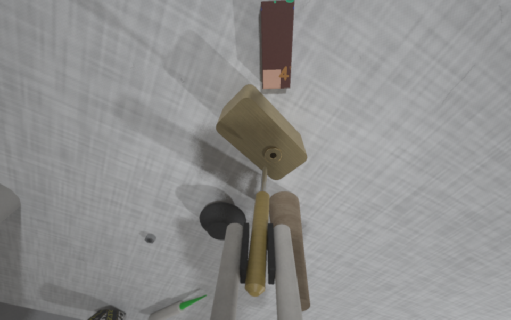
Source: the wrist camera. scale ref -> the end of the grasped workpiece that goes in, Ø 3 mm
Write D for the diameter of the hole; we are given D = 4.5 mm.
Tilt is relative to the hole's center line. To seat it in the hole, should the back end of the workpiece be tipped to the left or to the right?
right

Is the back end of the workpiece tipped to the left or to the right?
left

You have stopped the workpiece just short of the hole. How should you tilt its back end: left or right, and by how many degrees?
Right, 3.4°

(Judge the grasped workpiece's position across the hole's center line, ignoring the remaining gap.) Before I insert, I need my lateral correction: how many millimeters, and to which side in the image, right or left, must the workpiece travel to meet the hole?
5.4 mm, right
